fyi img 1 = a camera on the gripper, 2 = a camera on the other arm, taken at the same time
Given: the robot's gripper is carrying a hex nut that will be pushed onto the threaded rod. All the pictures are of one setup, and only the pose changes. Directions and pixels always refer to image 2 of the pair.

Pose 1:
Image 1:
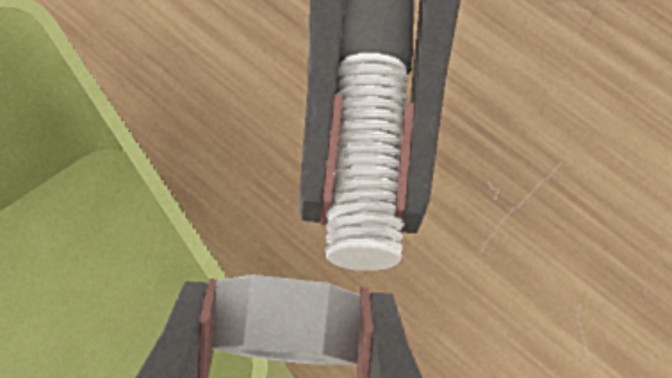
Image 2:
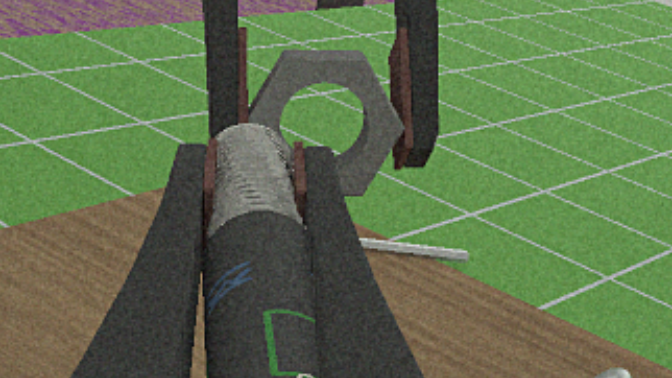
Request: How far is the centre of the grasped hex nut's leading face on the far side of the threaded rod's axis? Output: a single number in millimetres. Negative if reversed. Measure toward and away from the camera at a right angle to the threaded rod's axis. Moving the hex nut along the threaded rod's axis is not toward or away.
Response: -0.4
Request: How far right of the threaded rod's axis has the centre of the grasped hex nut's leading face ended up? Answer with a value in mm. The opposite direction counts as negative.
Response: 9.3
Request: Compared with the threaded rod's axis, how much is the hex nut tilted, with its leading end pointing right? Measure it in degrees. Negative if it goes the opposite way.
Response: -1

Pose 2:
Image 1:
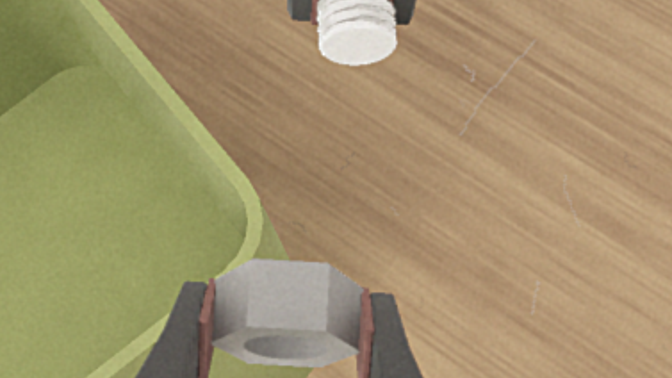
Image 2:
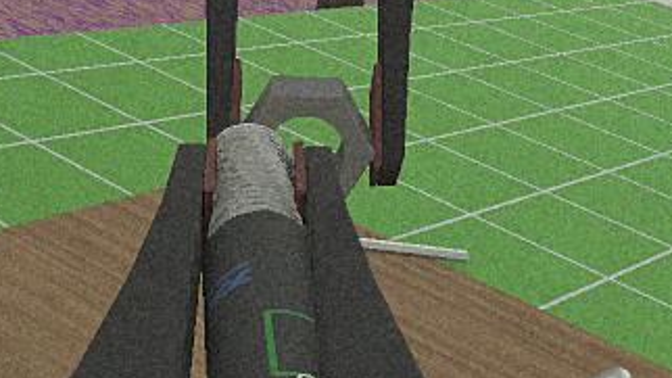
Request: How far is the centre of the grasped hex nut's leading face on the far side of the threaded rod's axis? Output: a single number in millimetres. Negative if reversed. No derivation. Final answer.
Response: 10.6
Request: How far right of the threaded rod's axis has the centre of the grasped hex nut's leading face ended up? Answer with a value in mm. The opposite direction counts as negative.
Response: 7.1
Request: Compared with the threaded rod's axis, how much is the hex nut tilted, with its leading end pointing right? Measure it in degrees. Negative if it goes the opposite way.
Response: -4

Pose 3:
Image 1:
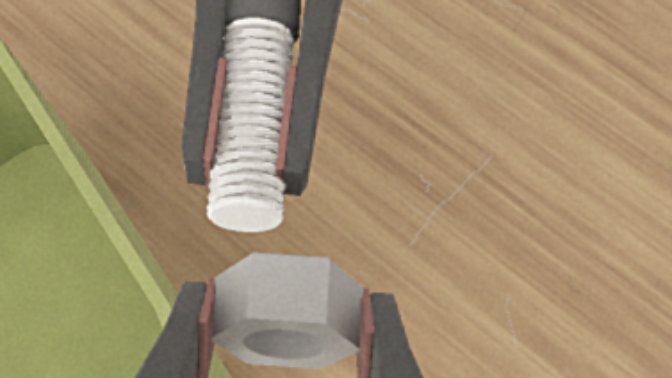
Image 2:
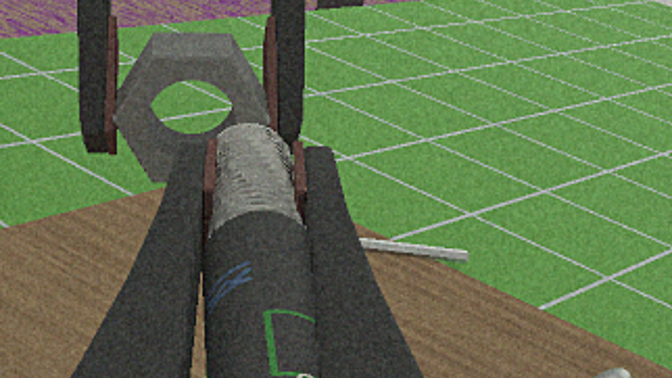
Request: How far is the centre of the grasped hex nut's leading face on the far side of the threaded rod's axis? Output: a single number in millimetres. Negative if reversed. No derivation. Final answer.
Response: -2.4
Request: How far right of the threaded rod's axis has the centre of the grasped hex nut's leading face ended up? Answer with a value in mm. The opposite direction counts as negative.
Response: -6.0
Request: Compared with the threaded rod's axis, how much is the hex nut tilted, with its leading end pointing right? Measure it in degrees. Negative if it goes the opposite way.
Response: -1

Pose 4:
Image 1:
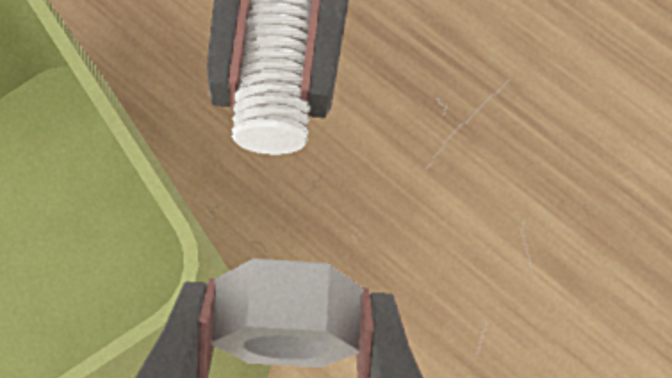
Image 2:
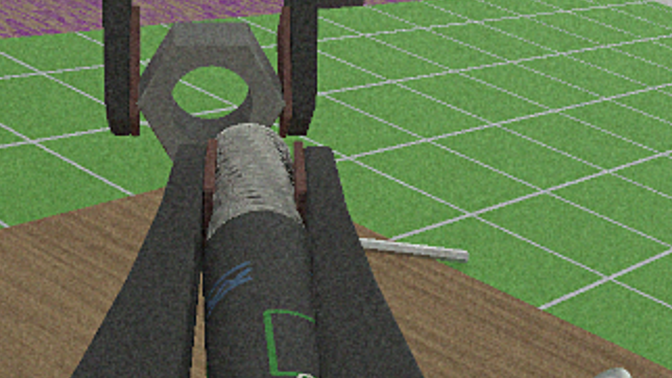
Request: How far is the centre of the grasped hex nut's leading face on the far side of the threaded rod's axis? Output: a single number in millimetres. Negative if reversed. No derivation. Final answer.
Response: -0.9
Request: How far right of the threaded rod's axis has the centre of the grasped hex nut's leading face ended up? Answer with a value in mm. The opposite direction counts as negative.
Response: -3.5
